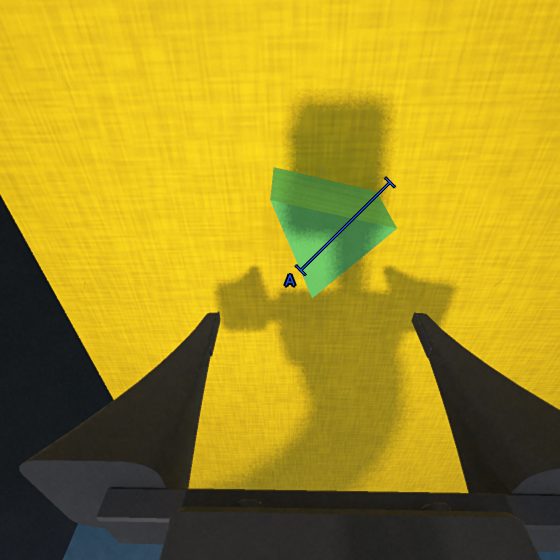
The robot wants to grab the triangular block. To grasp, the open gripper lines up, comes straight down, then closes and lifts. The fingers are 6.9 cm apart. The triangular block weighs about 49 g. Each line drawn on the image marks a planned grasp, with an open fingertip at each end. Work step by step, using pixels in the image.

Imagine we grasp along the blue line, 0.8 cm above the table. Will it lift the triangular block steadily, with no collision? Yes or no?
Open fingertips: (300, 270) and (390, 182)
Way in: clear.
The fingers overlap it by 3.4 cm from their tips.
Width at the pads: 5.2 cm
Once gripped, the pads press on it about 10° from head-on.
Weight: about 49 g
Center of mass: (322, 224), 1.6 cm horizontally from the middle of where it's gripped
The pads can hold that.
Answer: Yes
